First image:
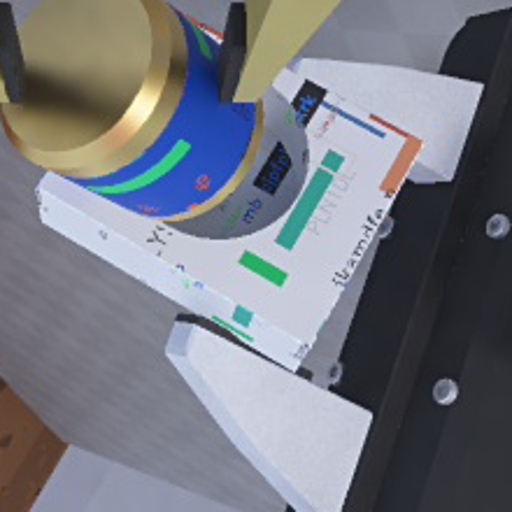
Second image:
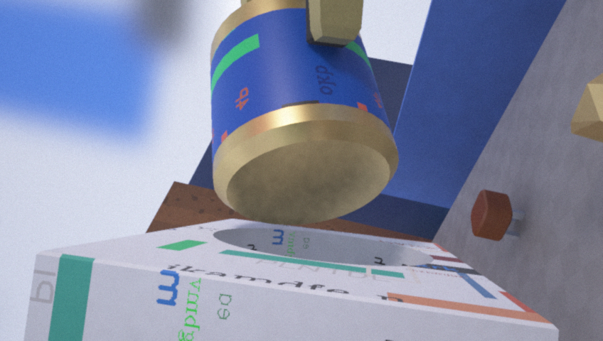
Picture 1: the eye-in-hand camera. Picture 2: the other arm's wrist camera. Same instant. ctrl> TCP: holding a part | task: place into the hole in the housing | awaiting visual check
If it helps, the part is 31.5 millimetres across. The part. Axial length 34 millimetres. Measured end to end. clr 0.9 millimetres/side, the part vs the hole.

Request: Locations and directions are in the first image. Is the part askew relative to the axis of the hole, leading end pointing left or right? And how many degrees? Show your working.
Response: Leading end at [185, 135]
30 mm back along its center line: [87, 72]
If it were straight, that would be at [196, 54]
The difference has a component of 106.1 px left
At about 6.68 px/mm, that's 106.1 / 6.68 = 15.9 mm
Its rear end leans asin(15.9 / 30) = 32° that way, so its leading end points right
Answer: Right, 32°
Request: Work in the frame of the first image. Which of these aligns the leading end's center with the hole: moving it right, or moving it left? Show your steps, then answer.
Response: Leading end at [185, 135], hole at [215, 150]
Gap along the axis ≈ 8.2 mm
Pushed straight in, it lands at [183, 153]
Its miss has a component of 31.4 px left
Scale that way ≈ 5.64 px/mm
Offset = 31.4 / 5.64 = 5.6 mm
Answer: Right
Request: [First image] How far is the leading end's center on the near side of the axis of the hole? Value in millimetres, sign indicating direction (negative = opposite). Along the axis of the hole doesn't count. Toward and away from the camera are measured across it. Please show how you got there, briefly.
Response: The first image: leading end at [185, 135], hole at [215, 150]
The second image: leading end at [309, 189], hole at [321, 243]
Let g be the gap along the axis, d the offset away from the first image's camera, and s the offset to the right in the first image
s ≈ -5.6 mm
In the first image it looks 1.6 mm out along the axis: 0.39 g + 0.92 d + 0.03 s = 1.6
In the second image it looks 8.7 mm out along the axis: 0.99 g + 0.03 d - 0.12 s = 8.7
Solving: g = 8.2 mm, d = -1.5 mm
Answer: 1.5
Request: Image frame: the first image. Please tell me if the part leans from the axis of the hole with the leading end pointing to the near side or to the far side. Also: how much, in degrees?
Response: Far side, 8°
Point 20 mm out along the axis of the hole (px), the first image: [224, 103]
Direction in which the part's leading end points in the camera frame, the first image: [0.54, 0.31, 0.78]
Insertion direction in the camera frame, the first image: [0.00, 0.39, 0.92]
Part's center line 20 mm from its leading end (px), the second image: [294, 100]
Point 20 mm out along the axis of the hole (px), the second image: [335, 116]
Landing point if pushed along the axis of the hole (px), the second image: [304, 237]
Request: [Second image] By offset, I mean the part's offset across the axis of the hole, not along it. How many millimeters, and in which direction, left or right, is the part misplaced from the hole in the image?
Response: 2.9 mm, left
